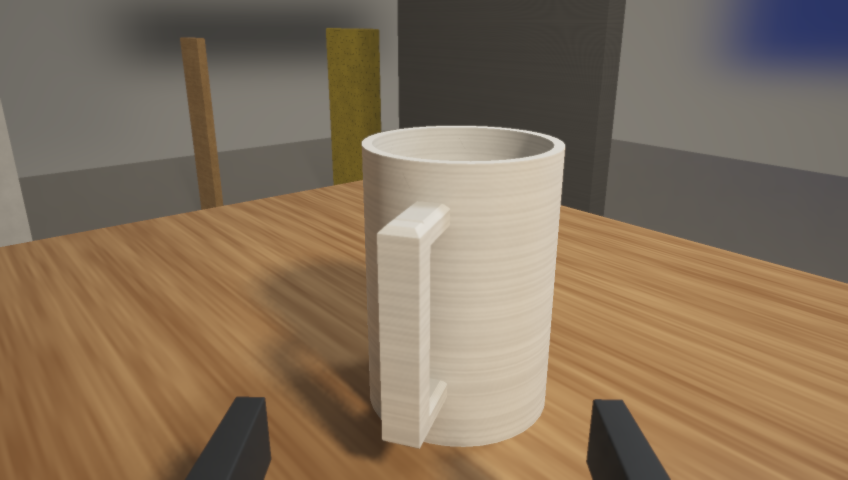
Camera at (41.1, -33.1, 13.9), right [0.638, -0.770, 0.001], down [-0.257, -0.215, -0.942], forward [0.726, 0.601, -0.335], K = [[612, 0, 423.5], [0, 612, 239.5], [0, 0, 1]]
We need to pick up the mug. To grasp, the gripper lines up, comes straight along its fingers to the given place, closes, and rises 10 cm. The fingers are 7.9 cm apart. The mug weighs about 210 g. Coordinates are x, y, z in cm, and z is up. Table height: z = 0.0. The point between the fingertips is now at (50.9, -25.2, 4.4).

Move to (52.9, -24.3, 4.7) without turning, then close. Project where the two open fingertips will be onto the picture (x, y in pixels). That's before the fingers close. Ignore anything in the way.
(308, 375) and (594, 377)

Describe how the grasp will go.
The fingers miss it, and close on air.
